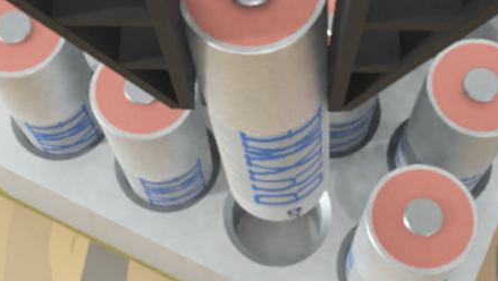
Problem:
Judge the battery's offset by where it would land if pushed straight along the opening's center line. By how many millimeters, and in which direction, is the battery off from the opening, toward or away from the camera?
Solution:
1.0 mm away from the camera

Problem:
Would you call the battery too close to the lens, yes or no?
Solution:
No

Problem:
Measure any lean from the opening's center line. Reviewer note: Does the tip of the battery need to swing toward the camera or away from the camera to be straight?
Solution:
The tip needs to swing 3.9° away from the camera.

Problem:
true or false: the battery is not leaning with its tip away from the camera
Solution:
true

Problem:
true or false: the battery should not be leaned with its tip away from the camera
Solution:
false

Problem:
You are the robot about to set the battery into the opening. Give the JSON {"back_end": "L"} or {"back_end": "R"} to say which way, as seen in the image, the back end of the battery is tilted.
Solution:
{"back_end": "L"}

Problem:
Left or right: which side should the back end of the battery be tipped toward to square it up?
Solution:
Right

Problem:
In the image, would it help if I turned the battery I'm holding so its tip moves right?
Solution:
No
